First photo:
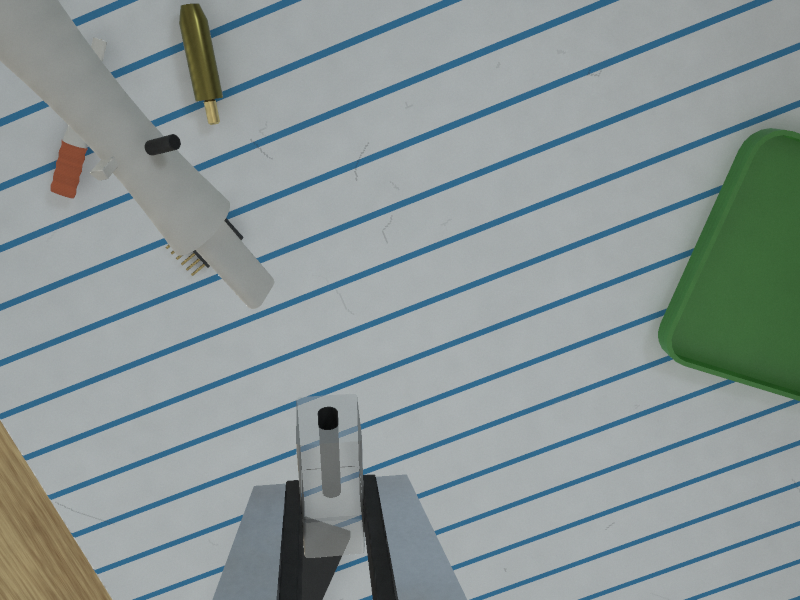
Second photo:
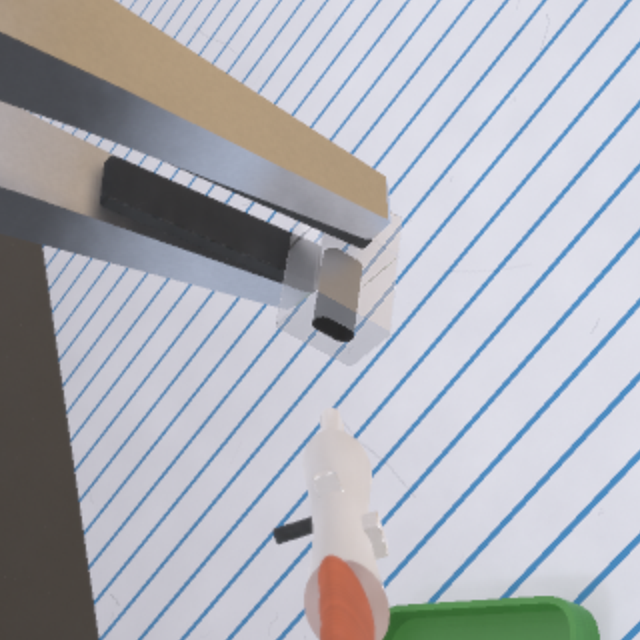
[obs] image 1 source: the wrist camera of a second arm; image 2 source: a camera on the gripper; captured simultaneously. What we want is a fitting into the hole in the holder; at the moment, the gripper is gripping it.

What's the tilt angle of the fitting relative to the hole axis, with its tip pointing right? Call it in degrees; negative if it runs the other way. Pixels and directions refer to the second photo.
-4
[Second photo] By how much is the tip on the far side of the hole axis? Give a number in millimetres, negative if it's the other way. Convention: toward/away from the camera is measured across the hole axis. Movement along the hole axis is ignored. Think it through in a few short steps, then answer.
The second photo: tip at (334, 428), hole at (333, 329)
The first photo: tip at (262, 294), hole at (328, 418)
Let g be the gap along the axis, d the offset away from the second photo's camera, and s the offset to the right in the second photo
s ≈ 1.9 mm
In the second photo it looks 12.4 mm out along the axis: 0.76 g + 0.65 d = 12.4
In the first photo it looks -8.6 mm across the axis (right is positive): 0.86 d - 0.51 s = -8.6
Solving: g = 23.9 mm, d = -8.9 mm
=> -8.9
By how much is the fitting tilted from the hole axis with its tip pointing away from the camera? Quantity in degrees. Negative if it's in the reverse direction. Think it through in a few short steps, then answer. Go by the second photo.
If it were straight, the fitting would be seen about 53° from end-on
It's seen about 21° from end-on
Its rear end leans 53 - 21 = 32° towards the camera, so its tip points away from the camera
=> 32
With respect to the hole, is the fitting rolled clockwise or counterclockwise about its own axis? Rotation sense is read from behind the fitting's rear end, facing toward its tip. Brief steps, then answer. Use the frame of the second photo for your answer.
Across its tip, its midline runs from (324, 431) to (344, 425)
Matched to the hole, that would run from (328, 435) to (340, 420)
So it's rolled about 35° clockwise
=> clockwise
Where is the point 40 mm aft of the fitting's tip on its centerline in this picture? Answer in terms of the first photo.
(55, 59)
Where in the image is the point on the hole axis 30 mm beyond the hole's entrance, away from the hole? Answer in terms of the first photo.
(319, 246)
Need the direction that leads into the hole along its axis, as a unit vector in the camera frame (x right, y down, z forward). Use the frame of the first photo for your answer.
[0.00, 0.90, 0.43]
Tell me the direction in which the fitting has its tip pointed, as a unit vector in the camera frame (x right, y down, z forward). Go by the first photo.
[0.46, 0.65, 0.60]
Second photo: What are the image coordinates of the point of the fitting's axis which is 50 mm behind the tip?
(347, 618)
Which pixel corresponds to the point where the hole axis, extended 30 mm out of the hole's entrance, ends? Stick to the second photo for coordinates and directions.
(308, 503)
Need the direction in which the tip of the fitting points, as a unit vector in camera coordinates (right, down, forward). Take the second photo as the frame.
[-0.10, -0.28, 0.96]
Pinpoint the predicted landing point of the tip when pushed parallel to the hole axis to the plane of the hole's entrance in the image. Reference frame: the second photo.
(352, 290)
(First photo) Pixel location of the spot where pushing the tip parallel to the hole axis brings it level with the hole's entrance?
(274, 431)
